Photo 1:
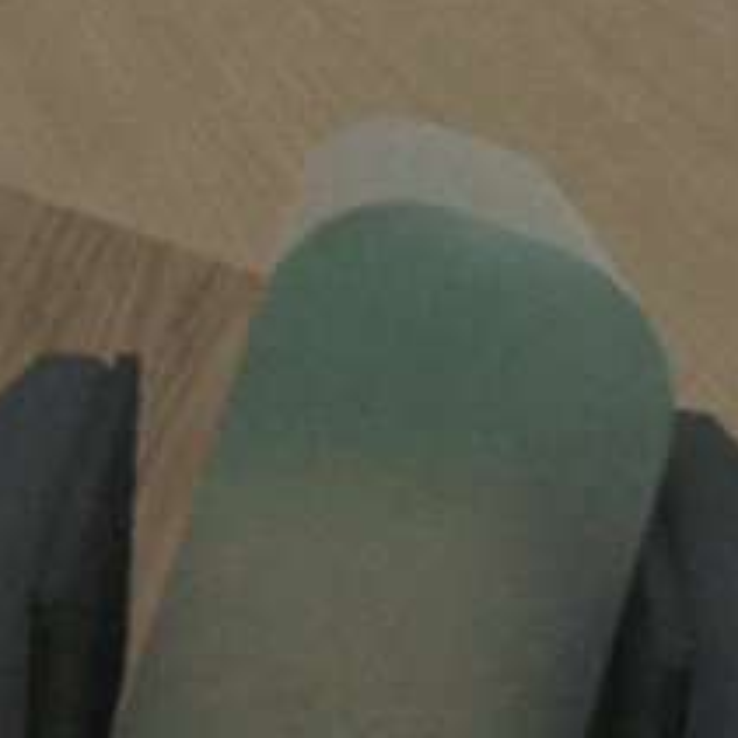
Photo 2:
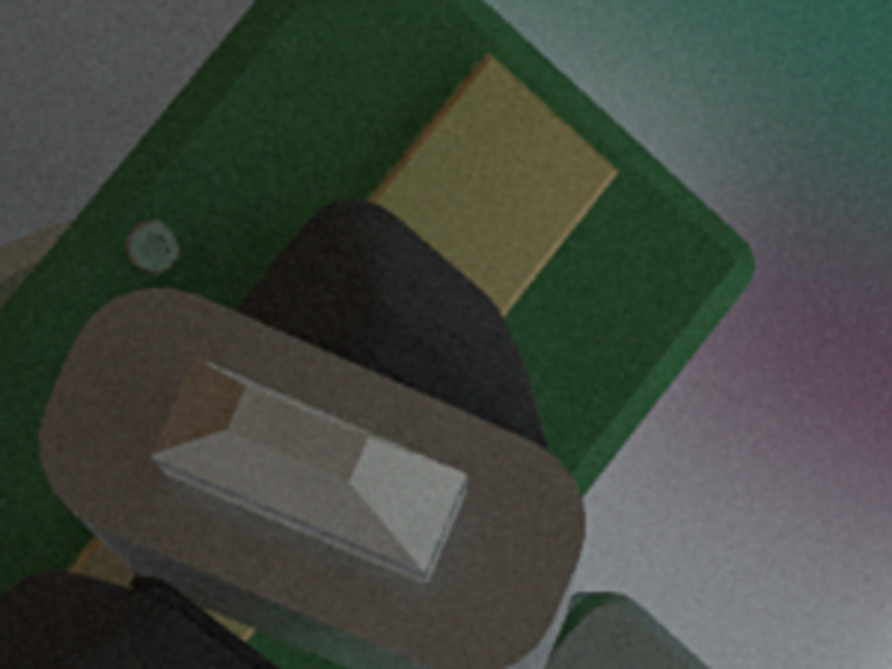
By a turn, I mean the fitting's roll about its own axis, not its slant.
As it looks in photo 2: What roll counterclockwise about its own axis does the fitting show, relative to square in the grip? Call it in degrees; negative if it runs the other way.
14
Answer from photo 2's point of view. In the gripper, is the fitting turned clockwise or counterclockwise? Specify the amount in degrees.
14° counterclockwise
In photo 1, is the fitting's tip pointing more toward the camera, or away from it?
Away
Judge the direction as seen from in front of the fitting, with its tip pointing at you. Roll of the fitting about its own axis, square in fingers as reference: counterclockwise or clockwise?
Counterclockwise
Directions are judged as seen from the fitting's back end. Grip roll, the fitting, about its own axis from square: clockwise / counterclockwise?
Clockwise
